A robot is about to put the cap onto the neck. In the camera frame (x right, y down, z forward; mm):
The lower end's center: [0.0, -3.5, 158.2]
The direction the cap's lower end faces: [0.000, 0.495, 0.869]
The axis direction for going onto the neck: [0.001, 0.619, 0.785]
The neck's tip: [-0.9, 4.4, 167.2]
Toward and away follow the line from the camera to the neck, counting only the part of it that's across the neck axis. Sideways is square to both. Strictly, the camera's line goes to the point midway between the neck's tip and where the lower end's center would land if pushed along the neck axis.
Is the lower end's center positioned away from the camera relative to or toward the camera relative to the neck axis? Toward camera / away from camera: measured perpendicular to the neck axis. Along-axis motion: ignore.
away
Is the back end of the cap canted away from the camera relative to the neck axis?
no
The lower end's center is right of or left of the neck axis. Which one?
right
